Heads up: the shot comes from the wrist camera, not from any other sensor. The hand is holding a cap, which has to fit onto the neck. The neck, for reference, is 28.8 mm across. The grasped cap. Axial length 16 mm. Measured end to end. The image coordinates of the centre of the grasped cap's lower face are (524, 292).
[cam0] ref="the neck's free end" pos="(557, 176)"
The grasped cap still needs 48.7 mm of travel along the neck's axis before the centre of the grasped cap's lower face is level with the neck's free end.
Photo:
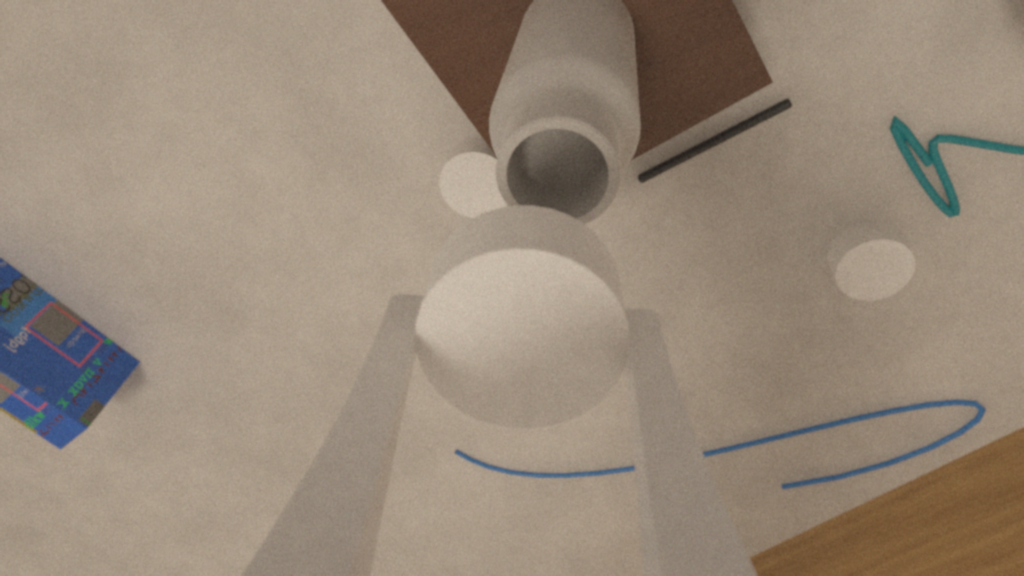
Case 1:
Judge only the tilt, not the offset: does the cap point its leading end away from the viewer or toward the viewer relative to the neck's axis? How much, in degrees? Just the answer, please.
Away, 6.6°
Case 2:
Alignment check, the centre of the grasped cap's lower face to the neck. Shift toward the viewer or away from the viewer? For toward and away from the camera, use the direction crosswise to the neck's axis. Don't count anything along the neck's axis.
Away
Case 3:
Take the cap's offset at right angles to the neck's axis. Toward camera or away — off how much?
1.6 mm toward the camera.
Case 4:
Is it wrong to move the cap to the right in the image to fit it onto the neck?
No
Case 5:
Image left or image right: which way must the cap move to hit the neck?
Image right
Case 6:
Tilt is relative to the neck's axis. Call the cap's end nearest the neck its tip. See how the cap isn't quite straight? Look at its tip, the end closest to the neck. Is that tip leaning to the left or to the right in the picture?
Left
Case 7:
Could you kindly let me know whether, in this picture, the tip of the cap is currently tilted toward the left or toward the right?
The tip is tilted toward the left.
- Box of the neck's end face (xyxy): [497, 120, 617, 228]
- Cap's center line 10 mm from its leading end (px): (522, 323)
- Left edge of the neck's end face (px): (498, 168)
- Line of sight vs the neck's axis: 27.0°
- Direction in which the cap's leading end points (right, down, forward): [0.05, -0.49, 0.87]
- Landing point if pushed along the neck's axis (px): (545, 168)
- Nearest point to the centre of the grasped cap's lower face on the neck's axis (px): (539, 302)
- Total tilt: 7.4°
